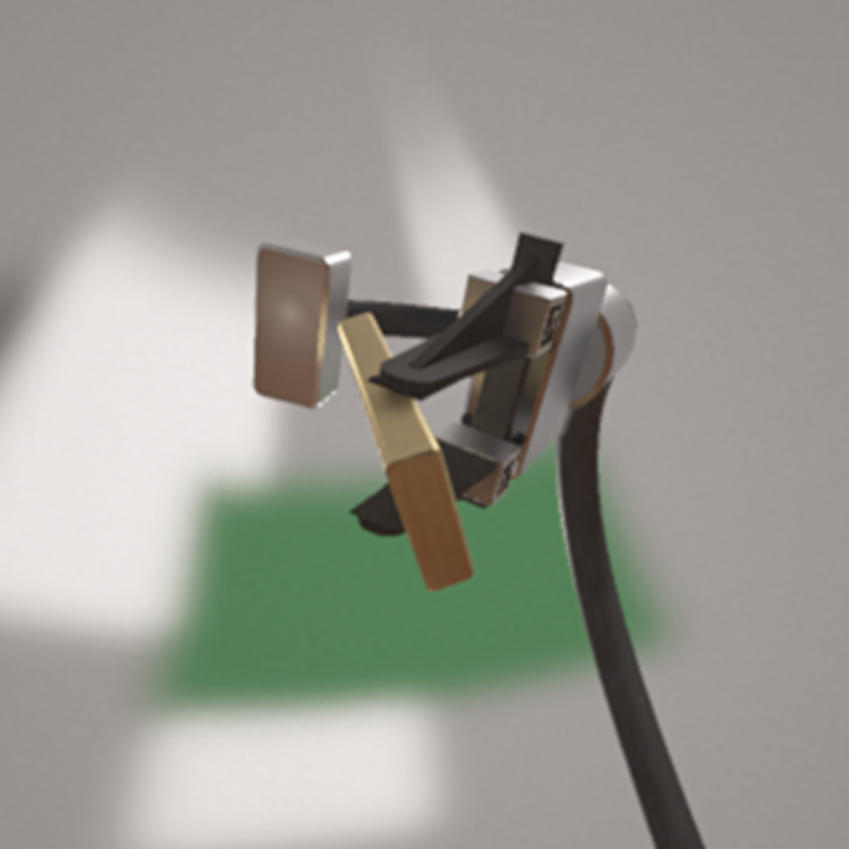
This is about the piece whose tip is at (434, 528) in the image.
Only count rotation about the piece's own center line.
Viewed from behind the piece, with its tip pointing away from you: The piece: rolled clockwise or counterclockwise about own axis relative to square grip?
Clockwise

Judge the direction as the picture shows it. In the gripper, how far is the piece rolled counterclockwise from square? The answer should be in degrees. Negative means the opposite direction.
25.3

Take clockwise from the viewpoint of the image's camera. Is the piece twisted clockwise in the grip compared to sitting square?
No

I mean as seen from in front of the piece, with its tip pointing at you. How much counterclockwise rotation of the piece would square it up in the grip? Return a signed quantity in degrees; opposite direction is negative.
-25.3
